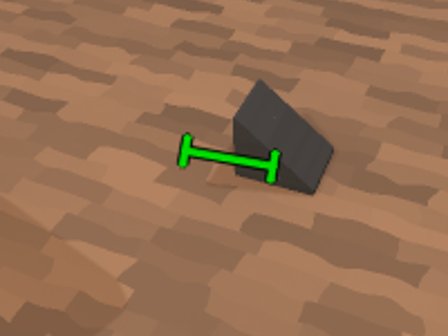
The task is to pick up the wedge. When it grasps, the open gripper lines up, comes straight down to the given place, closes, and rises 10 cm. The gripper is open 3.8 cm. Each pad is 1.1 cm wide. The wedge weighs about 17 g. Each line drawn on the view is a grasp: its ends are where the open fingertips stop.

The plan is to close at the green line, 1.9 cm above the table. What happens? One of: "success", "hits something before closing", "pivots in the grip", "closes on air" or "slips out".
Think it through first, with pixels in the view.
Open fingertips: (185, 150) and (273, 166)
Way in: clear.
Between the pads: nothing. They close 0.3 cm to the side of it.
Answer: closes on air
